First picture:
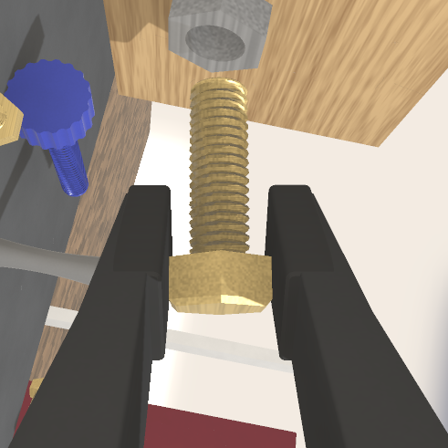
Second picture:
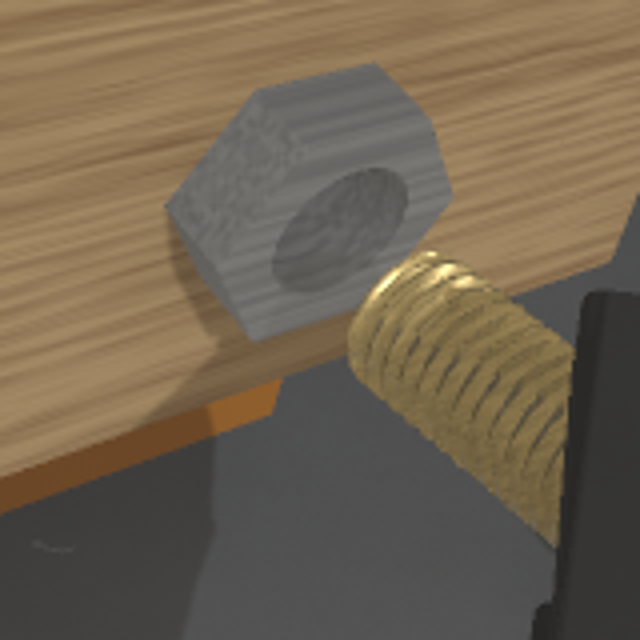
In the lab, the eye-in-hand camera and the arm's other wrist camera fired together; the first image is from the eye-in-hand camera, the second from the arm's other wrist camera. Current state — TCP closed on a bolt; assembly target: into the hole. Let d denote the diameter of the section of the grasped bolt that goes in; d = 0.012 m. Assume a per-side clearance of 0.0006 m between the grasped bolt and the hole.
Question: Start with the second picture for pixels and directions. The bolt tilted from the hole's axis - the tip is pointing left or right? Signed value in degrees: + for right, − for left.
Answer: -7
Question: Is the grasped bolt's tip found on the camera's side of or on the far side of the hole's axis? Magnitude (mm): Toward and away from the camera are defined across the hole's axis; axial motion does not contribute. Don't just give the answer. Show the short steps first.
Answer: The second picture: tip at (405, 315), hole at (341, 231)
The first picture: tip at (218, 90), hole at (215, 44)
Let g be the gap along the axis, d the offset away from the second picture's camera, and s the offset to the right in the second picture
s ≈ -0.5 mm
In the second picture it looks 8.1 mm out along the axis: 0.84 g + 0.54 d = 8.1
In the first picture it looks 2.6 mm across the axis (right is positive): -0.73 d + 0.68 s = 2.6
Solving: g = 12.2 mm, d = -4.0 mm
Answer: camera's side, 4.0 mm
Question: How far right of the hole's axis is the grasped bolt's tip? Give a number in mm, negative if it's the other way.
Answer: -0.5
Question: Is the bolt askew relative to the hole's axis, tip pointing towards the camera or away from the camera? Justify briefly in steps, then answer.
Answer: If it were straight, the bolt would be seen about 60° from end-on
It's seen about 53° from end-on
Its back end leans 60 - 53 = 7° towards the camera, so its tip points away from the camera
Answer: away
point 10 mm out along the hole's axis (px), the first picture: (206, 85)
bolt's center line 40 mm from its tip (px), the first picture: (219, 283)
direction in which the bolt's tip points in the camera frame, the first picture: [0.00, -0.97, 0.22]
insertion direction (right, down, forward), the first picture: [0.19, -0.95, 0.24]
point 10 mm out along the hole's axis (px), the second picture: (412, 311)
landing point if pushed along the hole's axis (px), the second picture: (318, 215)
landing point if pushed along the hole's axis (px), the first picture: (229, 38)
